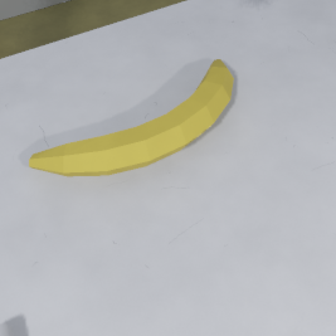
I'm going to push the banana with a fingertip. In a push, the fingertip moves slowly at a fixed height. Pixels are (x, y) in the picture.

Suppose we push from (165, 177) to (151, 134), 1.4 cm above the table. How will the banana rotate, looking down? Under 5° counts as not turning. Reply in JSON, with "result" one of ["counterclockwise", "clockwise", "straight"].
{"result": "clockwise"}
